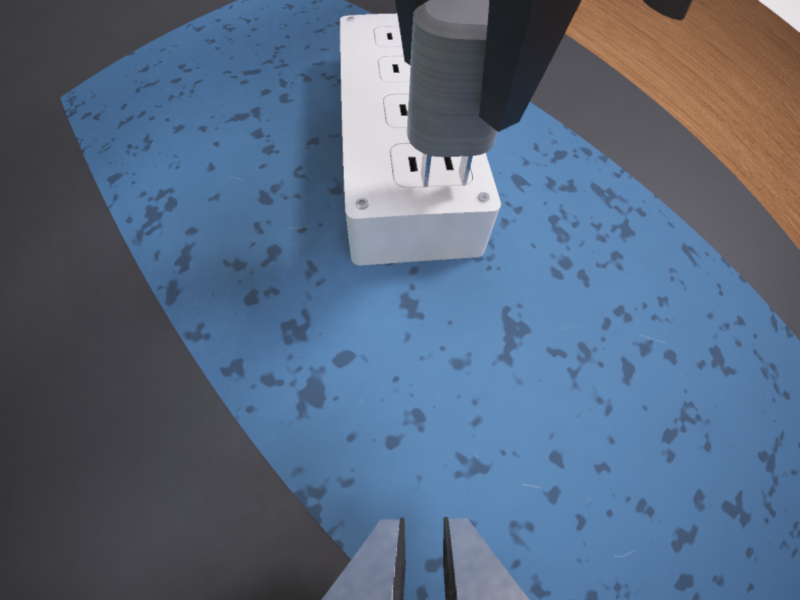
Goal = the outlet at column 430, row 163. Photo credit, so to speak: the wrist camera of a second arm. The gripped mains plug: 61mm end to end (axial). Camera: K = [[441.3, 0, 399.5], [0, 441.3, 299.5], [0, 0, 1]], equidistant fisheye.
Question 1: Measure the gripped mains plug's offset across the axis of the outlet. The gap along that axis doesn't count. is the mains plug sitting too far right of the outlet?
yes
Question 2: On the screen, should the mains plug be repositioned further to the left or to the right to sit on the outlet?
It should be repositioned further to the left.
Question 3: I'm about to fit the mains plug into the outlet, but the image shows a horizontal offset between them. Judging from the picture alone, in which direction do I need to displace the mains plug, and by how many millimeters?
Left, 5.0 mm.
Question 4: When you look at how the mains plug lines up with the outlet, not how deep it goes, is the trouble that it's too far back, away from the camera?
No
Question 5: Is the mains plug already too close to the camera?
Yes
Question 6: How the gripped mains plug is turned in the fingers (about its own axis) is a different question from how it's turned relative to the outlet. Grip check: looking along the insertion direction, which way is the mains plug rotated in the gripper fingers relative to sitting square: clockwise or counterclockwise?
Clockwise
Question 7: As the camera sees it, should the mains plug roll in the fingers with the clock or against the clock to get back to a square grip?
against the clock
